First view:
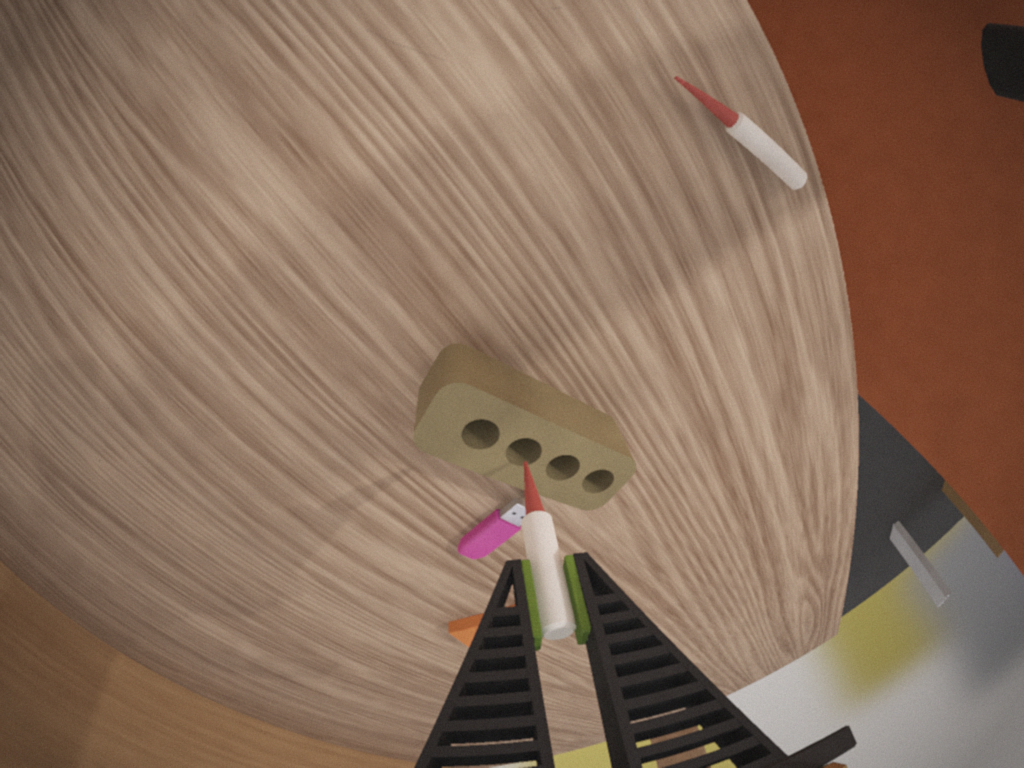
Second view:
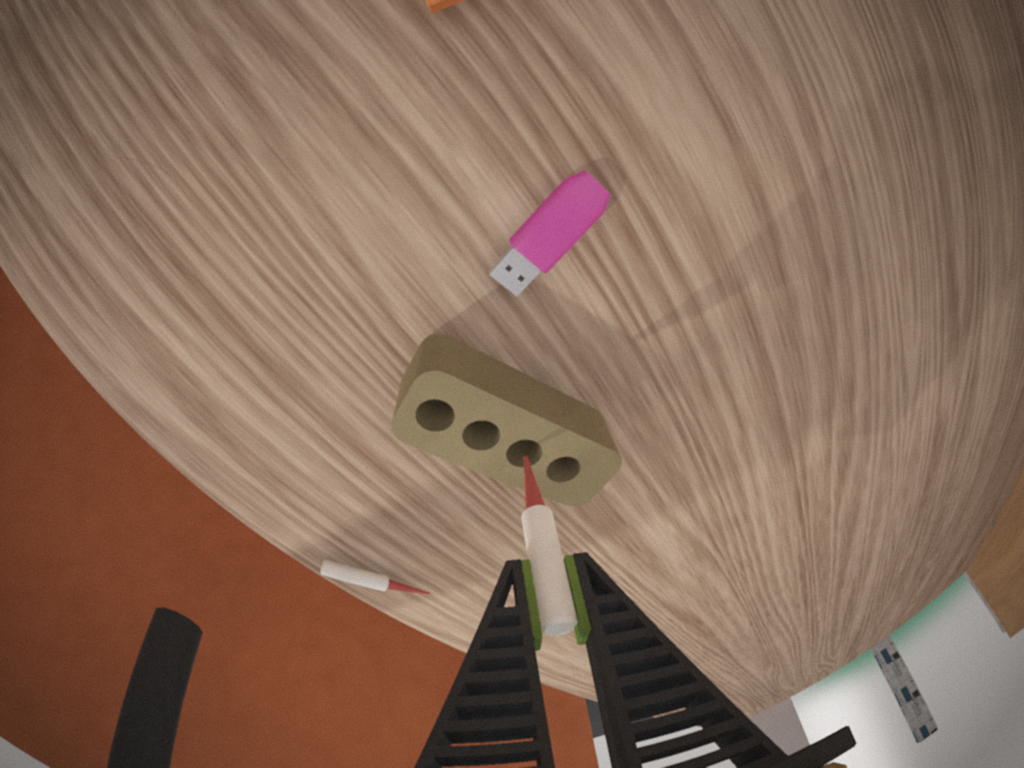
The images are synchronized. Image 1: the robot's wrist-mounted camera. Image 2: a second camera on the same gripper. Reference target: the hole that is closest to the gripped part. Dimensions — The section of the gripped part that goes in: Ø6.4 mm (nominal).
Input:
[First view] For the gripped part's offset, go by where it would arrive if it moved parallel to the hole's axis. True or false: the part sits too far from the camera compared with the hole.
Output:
True
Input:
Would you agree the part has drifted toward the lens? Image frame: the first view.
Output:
No
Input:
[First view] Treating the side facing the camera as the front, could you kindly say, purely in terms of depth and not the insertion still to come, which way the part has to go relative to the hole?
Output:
Toward the front
